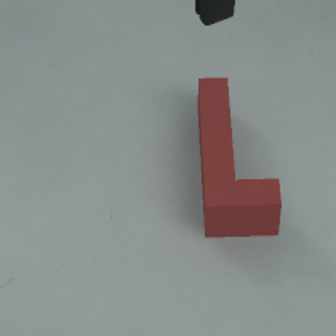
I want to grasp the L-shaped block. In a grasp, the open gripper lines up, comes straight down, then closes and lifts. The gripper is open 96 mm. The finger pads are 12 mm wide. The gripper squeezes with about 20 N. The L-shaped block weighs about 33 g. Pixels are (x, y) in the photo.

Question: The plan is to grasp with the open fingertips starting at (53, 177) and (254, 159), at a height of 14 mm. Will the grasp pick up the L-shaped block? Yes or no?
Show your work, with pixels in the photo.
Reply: Way in: clear.
The fingers overlap it by 11 mm from their tips.
Width at the pads: 14 mm
Once gripped, the pads press on it head-on.
Weight: about 33 g
Center of mass: (224, 166), 3 mm horizontally from the middle of where it's gripped
The pads can hold that.
Answer: Yes
